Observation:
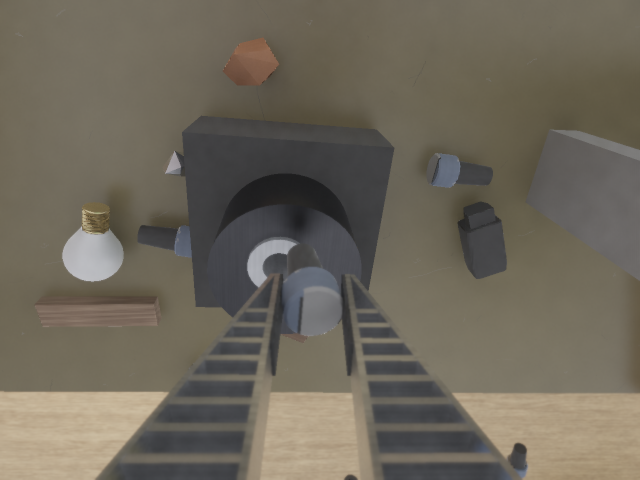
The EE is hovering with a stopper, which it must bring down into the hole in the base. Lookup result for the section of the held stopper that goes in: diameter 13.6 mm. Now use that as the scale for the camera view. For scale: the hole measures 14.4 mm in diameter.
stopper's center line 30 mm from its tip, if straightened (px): (304, 304)
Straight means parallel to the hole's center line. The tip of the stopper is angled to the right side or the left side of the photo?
It is angled to the left side.
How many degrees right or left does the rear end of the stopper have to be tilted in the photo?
5° left.
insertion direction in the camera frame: [-0.07, -0.47, 0.88]
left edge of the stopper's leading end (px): (286, 257)
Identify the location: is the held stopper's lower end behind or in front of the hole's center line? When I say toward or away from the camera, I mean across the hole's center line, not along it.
in front
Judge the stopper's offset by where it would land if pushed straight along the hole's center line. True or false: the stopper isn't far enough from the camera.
True
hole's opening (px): (279, 267)
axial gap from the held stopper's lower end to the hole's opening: 11.0 mm
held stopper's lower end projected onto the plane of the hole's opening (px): (300, 243)
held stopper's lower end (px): (301, 256)
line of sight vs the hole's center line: 32°
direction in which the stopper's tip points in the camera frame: [-0.16, -0.46, 0.87]
